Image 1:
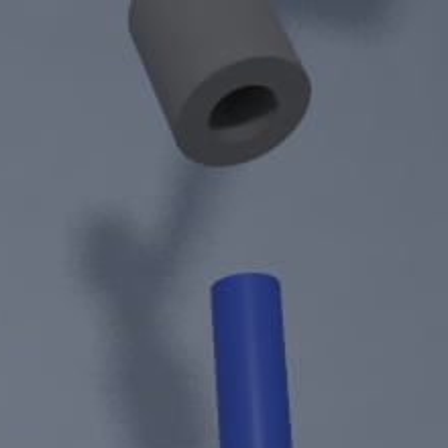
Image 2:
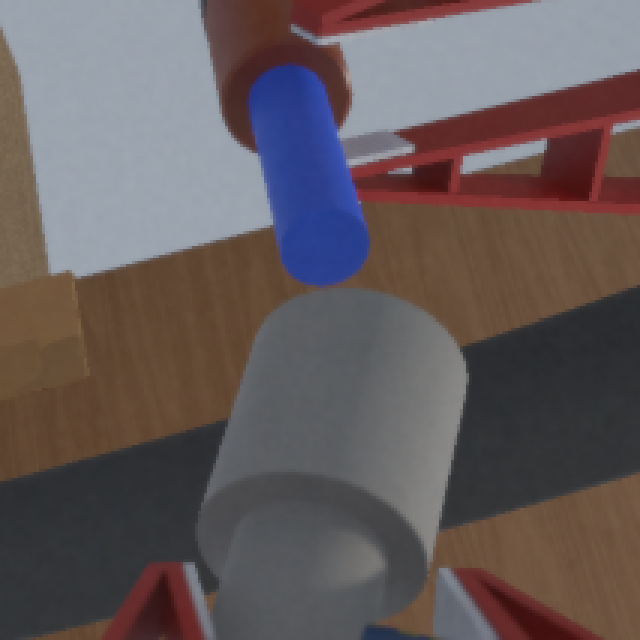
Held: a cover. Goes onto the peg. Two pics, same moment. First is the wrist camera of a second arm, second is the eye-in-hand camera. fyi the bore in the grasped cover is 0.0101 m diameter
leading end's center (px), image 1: [243, 114]
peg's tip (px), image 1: [245, 286]
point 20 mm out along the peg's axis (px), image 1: [236, 152]
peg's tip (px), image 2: [324, 247]
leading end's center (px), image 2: [358, 367]
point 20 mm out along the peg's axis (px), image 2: [350, 346]
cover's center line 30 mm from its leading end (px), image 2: [294, 610]
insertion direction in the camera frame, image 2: [0.02, -0.58, 0.81]
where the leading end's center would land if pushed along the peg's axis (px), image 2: [324, 236]
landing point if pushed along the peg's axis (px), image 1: [255, 287]
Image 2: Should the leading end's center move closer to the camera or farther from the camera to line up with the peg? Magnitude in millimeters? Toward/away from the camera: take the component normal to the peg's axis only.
farther, 1 mm
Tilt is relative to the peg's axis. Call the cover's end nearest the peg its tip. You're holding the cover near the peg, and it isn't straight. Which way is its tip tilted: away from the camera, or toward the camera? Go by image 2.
toward
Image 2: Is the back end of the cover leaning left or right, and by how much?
Left, 19.8°
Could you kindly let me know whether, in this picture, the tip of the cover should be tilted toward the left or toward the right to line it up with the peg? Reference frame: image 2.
The tip should be tilted toward the left.
